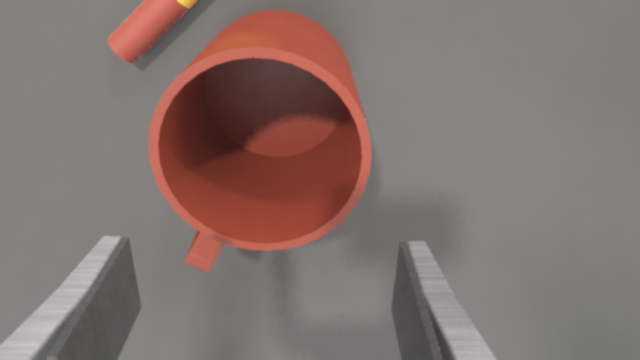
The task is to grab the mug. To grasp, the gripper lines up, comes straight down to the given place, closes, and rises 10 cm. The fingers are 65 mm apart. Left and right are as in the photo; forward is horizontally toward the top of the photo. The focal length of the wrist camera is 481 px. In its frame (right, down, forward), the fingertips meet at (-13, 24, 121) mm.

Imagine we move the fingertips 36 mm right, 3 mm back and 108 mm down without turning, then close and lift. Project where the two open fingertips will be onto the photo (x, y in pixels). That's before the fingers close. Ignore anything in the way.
(294, 127) and (437, 131)

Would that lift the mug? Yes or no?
Yes
